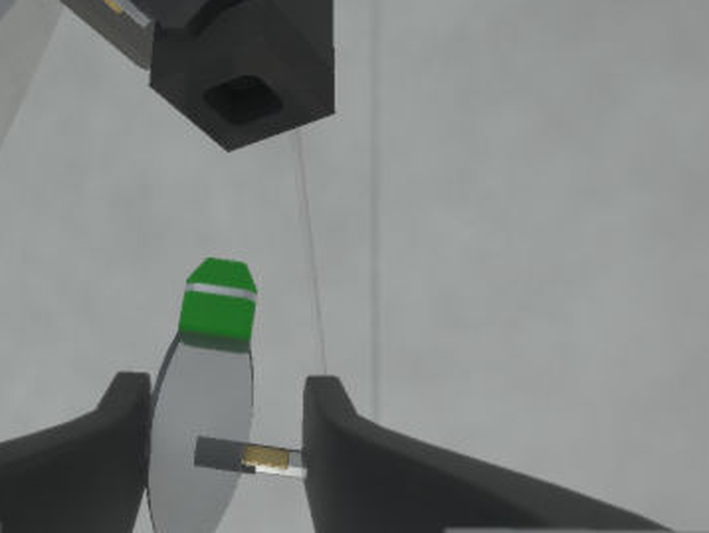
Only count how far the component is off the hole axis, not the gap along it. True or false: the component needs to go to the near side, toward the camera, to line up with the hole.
False
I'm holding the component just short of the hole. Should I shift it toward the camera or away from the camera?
I should shift it away from the camera.
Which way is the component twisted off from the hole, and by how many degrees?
Clockwise, 36°
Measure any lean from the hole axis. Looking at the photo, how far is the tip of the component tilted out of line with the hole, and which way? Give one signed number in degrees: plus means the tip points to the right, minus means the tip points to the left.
6°
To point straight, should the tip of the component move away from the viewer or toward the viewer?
away
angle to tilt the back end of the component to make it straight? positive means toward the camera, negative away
+4°
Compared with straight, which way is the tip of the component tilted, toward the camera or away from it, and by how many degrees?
Toward the camera, 4°
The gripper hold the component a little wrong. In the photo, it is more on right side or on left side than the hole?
Left side
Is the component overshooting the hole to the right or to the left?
left
